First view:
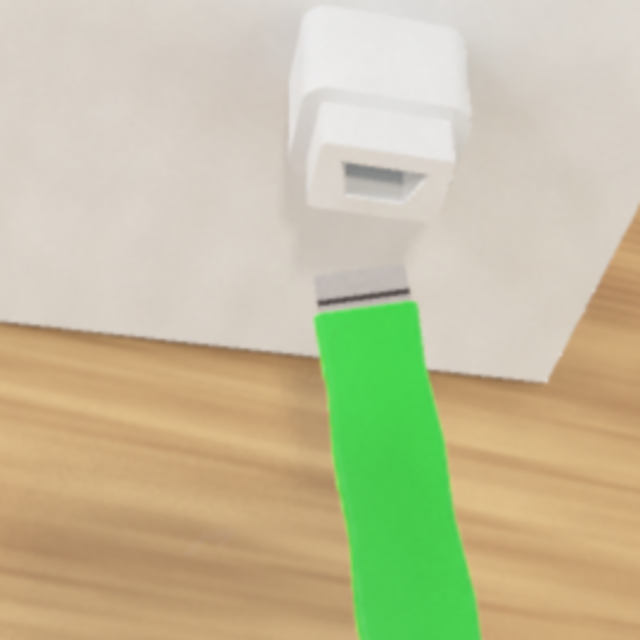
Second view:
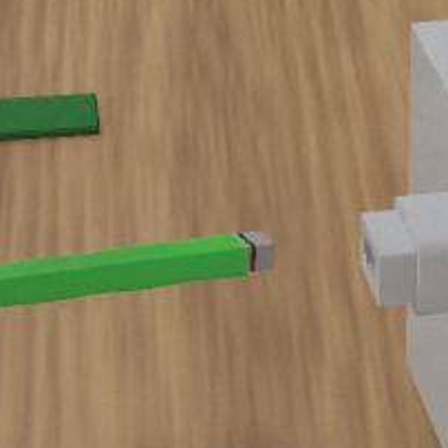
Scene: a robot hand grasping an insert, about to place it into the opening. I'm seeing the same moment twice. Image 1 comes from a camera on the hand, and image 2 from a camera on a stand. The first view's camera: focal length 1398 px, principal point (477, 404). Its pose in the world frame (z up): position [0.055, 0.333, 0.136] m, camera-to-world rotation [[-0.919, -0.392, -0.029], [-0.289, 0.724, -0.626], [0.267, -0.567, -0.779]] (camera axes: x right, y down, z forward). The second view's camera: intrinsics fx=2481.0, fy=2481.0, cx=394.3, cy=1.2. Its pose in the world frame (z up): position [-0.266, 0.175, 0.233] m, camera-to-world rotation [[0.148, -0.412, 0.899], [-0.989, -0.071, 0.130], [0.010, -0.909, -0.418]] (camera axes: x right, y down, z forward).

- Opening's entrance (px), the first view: (380, 184)
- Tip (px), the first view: (360, 283)
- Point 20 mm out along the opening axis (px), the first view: (385, 334)
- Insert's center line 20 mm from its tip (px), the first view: (389, 453)
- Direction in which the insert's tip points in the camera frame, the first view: [-0.17, -0.80, 0.57]
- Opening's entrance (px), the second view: (369, 259)
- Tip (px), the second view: (268, 250)
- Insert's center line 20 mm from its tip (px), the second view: (144, 266)
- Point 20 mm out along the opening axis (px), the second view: (244, 273)
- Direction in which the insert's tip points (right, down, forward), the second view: [0.95, -0.09, 0.31]
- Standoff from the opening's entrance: 15.6 mm
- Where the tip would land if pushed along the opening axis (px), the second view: (366, 240)
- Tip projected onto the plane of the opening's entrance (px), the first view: (358, 167)
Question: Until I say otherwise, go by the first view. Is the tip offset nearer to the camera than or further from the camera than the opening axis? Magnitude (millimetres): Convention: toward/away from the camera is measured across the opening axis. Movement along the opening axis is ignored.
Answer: 2.5 mm nearer
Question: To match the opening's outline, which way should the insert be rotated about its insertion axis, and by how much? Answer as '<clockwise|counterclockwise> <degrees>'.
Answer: clockwise 16
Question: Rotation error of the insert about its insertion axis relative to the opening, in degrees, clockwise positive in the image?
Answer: -16
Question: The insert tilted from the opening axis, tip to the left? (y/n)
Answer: Yes
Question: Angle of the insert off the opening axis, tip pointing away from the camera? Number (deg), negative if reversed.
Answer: 1
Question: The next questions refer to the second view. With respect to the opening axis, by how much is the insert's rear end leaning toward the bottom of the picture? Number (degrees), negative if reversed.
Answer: 1
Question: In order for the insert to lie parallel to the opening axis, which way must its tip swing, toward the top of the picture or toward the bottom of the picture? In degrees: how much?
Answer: 1 degree down
